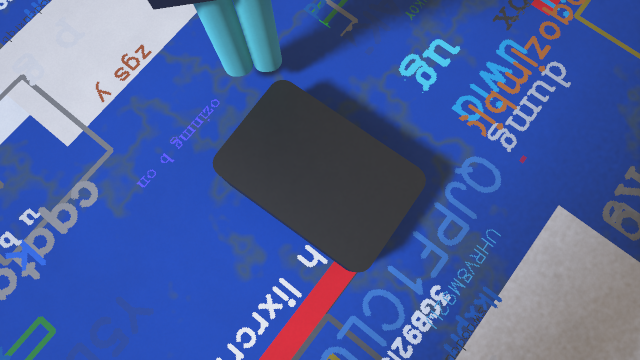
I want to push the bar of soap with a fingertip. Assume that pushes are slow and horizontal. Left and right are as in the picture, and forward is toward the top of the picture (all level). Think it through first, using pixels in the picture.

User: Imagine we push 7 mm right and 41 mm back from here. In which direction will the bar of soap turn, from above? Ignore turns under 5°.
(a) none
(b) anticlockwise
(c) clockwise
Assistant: Center of mass: (318, 177)
Path: (253, 64) to (265, 147)
Looking along the push, its line passes 21 mm right of the center of mass.
Pushing on the right turns it counterclockwise.
Answer: b
